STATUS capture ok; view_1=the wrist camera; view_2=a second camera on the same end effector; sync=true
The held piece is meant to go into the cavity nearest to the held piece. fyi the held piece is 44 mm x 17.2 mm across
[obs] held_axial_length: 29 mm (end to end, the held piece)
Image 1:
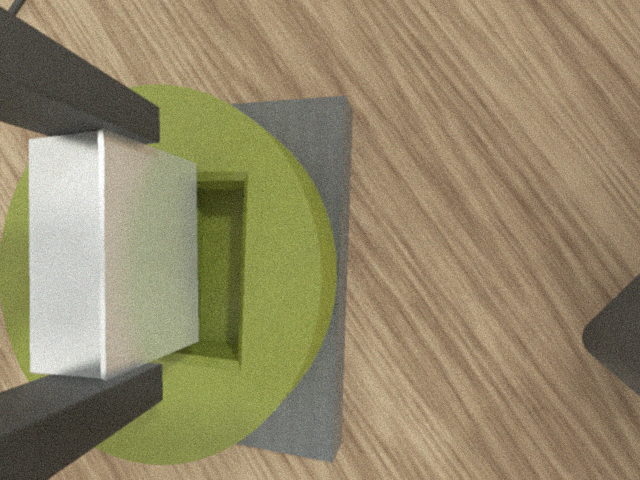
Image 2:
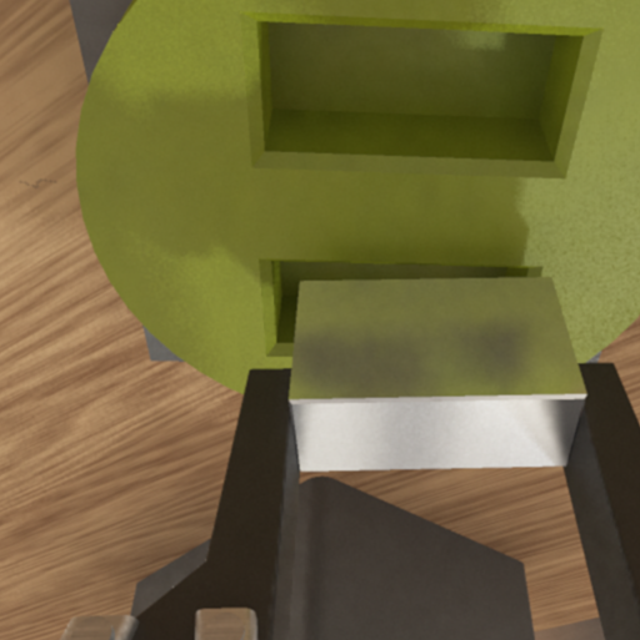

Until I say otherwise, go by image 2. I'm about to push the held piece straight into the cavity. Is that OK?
Not yet. Turn the held piece 3 degrees clockwise, as seen from its back end. Shift the held piece 5.0 mm left and 5.0 mm away from the camera. Then push it straight in.
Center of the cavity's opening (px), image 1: (201, 268)
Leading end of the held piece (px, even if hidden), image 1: (169, 252)
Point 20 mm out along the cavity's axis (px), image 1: (148, 274)
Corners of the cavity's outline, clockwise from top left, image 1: (170, 179), (240, 178), (234, 363), (164, 354)
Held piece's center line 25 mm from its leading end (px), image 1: (81, 254)
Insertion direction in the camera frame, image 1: [0.26, 0.01, 0.97]
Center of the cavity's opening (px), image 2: (397, 313)
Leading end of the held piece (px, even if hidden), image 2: (424, 314)
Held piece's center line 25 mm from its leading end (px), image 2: (434, 418)
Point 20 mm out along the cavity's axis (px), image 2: (402, 390)
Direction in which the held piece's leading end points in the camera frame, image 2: [-0.02, -0.68, 0.74]
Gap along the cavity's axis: 6.2 mm
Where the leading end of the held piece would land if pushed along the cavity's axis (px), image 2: (422, 292)
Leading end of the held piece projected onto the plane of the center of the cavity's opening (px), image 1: (183, 252)
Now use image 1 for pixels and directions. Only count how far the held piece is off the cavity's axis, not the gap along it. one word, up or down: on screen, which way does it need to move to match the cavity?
down
